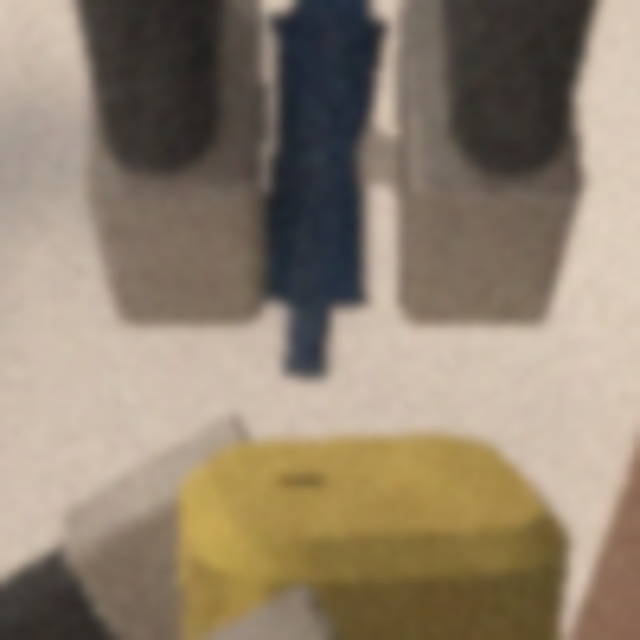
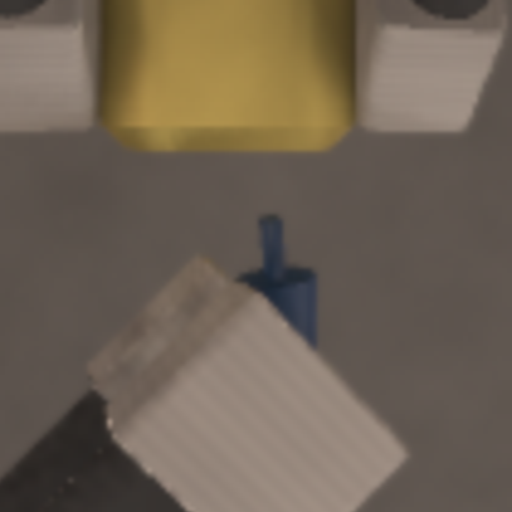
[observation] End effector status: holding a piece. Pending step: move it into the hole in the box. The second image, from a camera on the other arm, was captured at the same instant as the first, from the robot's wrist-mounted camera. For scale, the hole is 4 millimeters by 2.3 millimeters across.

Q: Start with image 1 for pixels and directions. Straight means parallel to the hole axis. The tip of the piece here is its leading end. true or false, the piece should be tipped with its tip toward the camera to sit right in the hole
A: false
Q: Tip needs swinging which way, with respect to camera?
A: Away from the camera.
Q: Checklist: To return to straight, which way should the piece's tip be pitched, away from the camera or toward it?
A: The tip should be pitched 6.9° away from the camera.
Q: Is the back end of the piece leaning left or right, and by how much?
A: Right, 3.0°
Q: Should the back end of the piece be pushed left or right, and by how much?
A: Left, 3.0°
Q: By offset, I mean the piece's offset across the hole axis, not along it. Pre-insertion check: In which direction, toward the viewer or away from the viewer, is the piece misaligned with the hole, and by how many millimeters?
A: Away from the viewer, 3.7 mm
